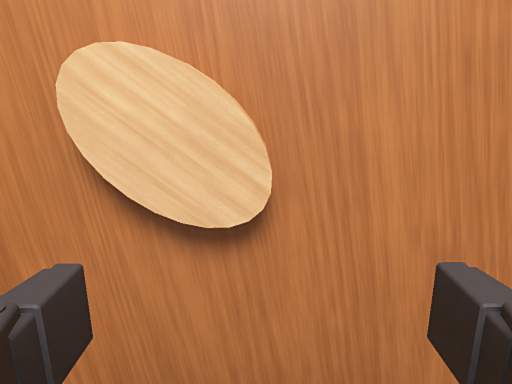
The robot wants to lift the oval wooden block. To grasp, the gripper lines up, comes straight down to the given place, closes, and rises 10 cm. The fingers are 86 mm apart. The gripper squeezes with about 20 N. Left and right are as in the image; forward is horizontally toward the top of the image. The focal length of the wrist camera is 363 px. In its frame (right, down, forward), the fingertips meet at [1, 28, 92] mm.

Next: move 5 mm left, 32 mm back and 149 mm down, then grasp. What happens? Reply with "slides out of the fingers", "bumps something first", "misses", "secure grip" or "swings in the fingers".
bumps something first

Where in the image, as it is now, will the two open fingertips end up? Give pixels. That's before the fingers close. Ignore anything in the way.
[187, 222] and [315, 222]

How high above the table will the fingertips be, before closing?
10 mm

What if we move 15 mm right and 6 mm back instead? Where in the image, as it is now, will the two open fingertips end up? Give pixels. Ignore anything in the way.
[152, 323] and [488, 323]
